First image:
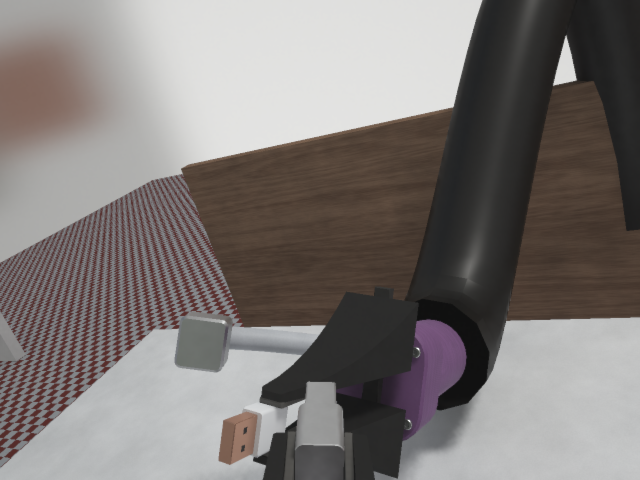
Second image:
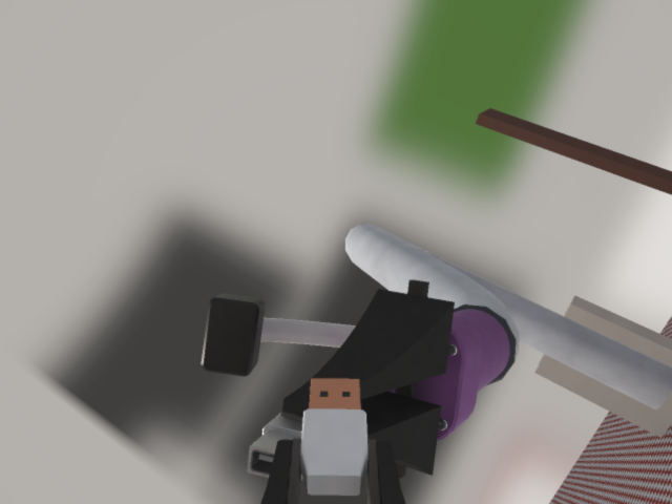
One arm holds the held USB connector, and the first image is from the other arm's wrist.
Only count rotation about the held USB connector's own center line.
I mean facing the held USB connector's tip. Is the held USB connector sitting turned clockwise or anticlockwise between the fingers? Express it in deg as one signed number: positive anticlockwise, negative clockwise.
0
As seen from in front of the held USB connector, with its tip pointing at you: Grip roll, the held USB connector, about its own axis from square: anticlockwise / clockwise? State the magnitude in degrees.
0°
